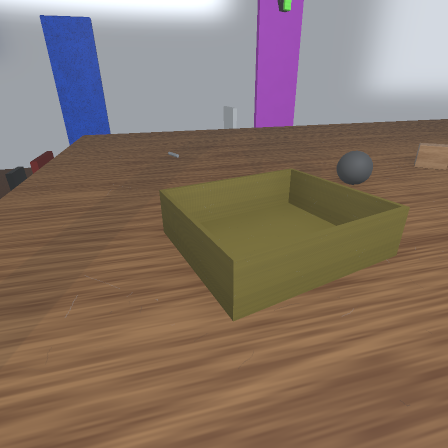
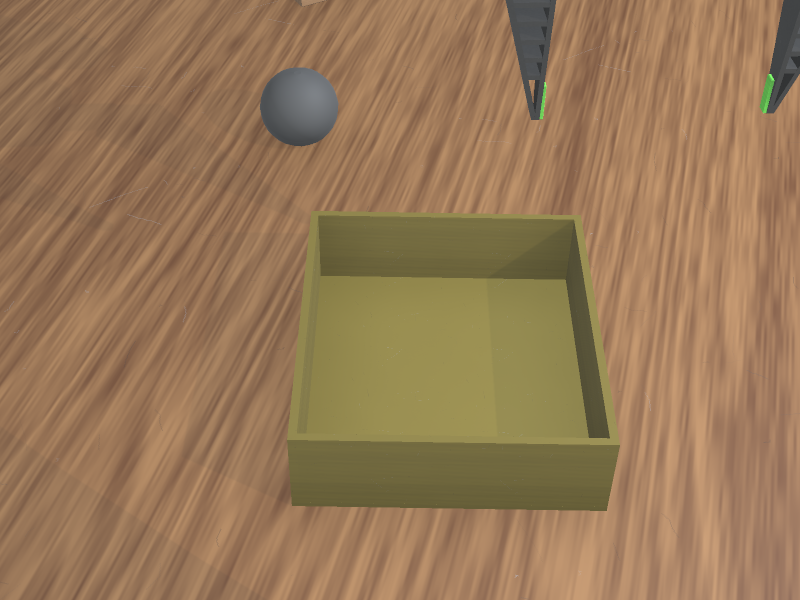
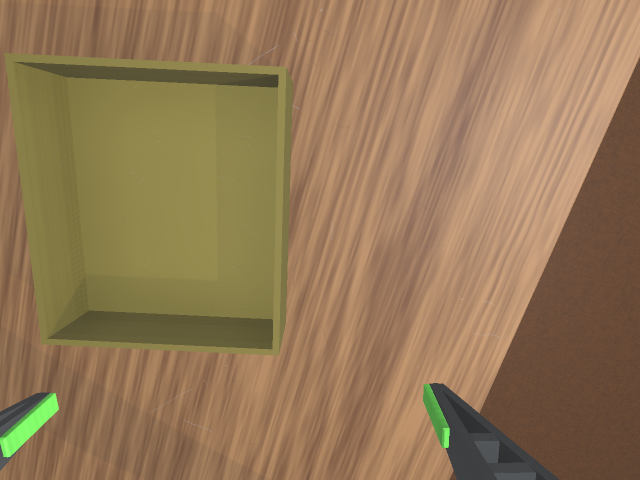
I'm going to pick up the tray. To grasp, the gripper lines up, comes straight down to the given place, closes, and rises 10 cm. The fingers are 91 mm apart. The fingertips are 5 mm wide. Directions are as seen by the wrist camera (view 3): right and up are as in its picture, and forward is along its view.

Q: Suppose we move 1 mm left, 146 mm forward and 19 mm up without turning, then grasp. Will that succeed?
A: Yes.

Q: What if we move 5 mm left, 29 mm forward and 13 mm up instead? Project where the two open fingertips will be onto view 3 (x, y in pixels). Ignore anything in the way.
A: (103, 322) and (382, 315)

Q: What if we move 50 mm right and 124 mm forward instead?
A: (292, 309) and (450, 305)
